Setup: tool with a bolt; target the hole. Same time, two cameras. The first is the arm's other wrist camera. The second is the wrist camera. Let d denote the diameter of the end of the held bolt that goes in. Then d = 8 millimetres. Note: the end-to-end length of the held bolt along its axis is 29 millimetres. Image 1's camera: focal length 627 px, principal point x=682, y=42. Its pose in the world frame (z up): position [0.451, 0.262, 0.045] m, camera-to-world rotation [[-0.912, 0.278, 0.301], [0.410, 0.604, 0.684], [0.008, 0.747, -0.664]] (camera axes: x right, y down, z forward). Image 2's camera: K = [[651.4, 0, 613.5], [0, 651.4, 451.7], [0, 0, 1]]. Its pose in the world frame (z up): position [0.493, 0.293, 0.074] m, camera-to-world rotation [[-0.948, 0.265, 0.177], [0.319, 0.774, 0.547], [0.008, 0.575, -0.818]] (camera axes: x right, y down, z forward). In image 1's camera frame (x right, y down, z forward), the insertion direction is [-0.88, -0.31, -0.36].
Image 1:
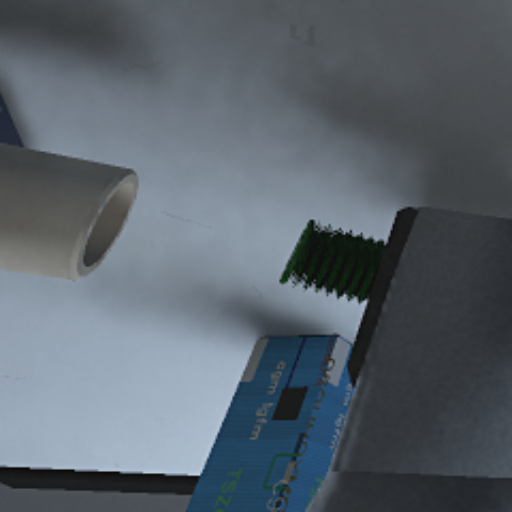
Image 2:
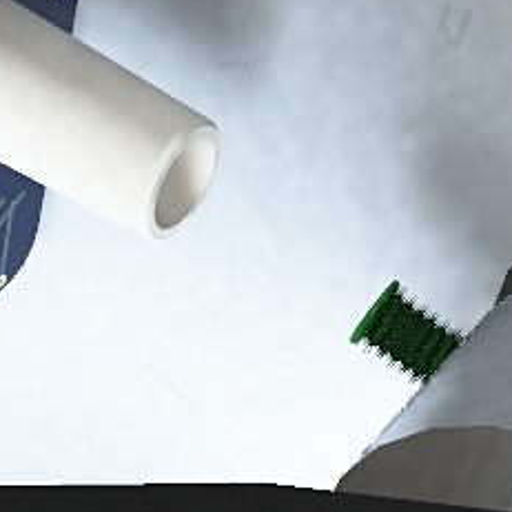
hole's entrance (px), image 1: x=109, y=223
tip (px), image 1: x=294, y=250
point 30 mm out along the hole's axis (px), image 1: x=404, y=274
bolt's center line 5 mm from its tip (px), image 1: x=337, y=261
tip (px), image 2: x=371, y=310
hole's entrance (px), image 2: x=185, y=184
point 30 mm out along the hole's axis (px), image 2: x=498, y=361
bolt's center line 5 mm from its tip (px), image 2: x=415, y=341
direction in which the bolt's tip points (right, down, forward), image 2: [-0.75, -0.57, -0.34]
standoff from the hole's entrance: 17.3 mm
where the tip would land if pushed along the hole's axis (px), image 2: x=187, y=207
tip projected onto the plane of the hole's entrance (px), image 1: x=121, y=219
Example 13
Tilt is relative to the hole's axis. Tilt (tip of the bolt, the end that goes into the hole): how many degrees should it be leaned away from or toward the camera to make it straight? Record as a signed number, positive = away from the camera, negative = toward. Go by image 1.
6°
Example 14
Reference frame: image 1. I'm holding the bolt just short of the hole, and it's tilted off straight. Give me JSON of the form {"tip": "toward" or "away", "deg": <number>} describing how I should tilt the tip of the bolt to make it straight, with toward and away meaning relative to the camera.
{"tip": "away", "deg": 6}
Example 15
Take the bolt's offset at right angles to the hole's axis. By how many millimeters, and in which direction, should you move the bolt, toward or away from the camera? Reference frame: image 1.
3.2 mm toward the camera
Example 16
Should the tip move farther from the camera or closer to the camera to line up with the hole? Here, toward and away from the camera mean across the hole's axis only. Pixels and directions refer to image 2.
closer
